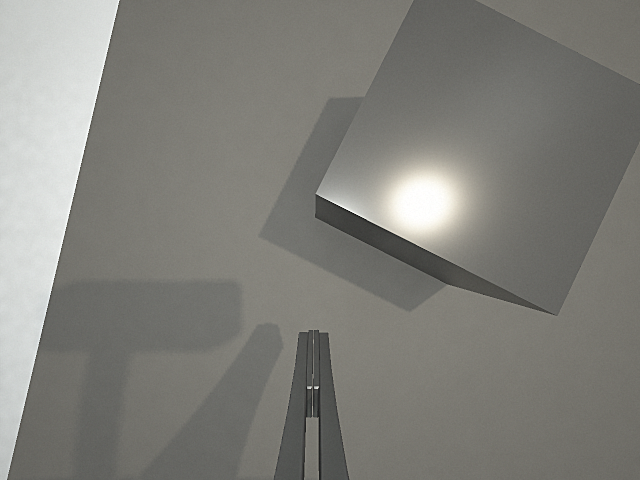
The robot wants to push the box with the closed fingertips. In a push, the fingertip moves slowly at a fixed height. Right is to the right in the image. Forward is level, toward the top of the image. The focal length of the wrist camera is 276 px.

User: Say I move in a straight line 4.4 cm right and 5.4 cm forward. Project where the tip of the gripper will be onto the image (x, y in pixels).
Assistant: (430, 197)

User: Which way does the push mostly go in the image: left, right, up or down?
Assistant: up

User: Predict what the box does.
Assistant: It slides along with almost no turn.
